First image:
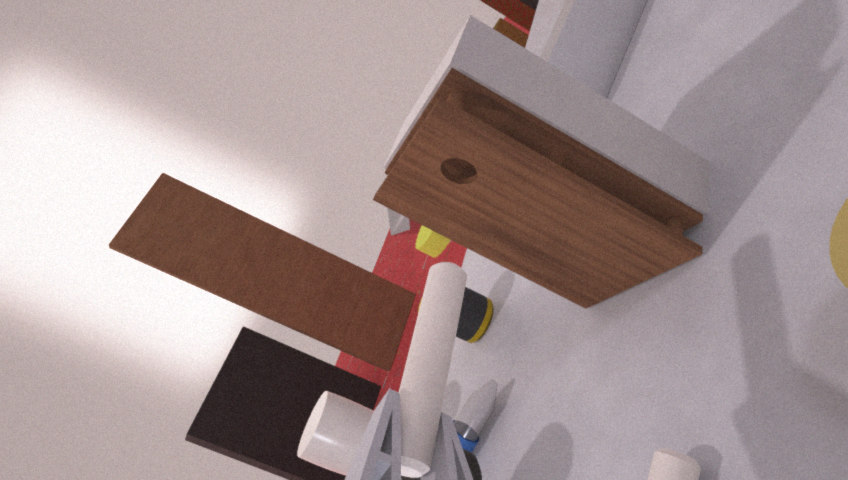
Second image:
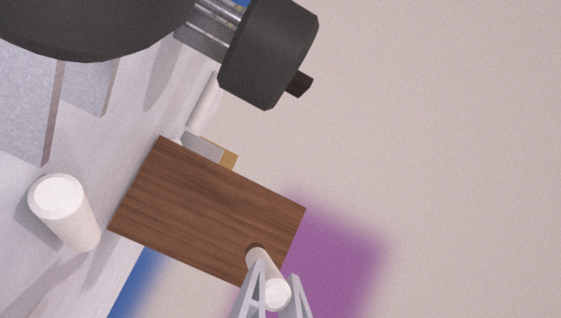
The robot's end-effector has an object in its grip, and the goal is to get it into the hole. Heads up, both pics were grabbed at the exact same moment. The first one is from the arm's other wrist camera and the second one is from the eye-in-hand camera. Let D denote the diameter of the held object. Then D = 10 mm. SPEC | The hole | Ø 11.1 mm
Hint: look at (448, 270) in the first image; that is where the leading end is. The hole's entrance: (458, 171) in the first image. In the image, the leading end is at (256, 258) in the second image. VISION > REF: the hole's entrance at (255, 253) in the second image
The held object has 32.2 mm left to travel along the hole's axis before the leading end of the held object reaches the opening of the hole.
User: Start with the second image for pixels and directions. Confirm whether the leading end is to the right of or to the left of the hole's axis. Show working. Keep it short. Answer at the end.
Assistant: Leading end at (256, 258), hole at (255, 253)
Gap along the axis ≈ 32.2 mm
Pushed straight in, it lands at (244, 250)
Its miss has a component of 10.6 px left
Scale that way ≈ 1.86 px/mm
Offset = 10.6 / 1.86 = 5.7 mm
Answer: left
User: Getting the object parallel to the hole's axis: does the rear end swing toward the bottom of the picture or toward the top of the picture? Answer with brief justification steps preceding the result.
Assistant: Leading end at (256, 258)
50 mm back along its center line: (275, 295)
If it were straight, that would be at (288, 279)
The difference has a component of 15.2 px toward the bottom of the picture
At about 3.41 px/mm, that's 15.2 / 3.41 = 4.5 mm
Its rear end leans asin(4.5 / 50) = 5° that way, so its leading end points toward the top of the picture
Answer: up
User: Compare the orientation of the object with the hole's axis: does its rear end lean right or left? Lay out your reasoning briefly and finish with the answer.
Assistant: Leading end at (256, 258)
50 mm back along its center line: (275, 295)
If it were straight, that would be at (288, 279)
The difference has a component of 12.8 px left
At about 3.17 px/mm, that's 12.8 / 3.17 = 4.0 mm
Its rear end leans asin(4.0 / 50) = 5° that way, so its leading end points right
Answer: left
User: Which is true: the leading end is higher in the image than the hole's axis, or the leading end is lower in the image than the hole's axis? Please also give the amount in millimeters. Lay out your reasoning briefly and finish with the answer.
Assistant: Leading end at (256, 258), hole at (255, 253)
Gap along the axis ≈ 32.2 mm
Pushed straight in, it lands at (244, 250)
Its miss has a component of 3.3 px toward the top of the picture
Scale that way ≈ 1.94 px/mm
Offset = 3.3 / 1.94 = 1.7 mm
Answer: higher, 1.7 mm
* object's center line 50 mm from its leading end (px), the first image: (405, 465)
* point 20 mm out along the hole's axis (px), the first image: (440, 225)
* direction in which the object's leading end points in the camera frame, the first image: [0.21, -0.76, 0.61]
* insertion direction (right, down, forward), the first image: [0.28, -0.80, 0.53]
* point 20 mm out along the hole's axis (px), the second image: (263, 257)
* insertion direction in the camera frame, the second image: [-0.26, 0.14, 0.96]
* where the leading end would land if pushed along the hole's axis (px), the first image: (477, 179)
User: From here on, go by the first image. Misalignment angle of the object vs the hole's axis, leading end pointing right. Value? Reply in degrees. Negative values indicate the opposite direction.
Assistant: -4
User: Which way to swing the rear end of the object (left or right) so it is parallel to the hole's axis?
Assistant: left
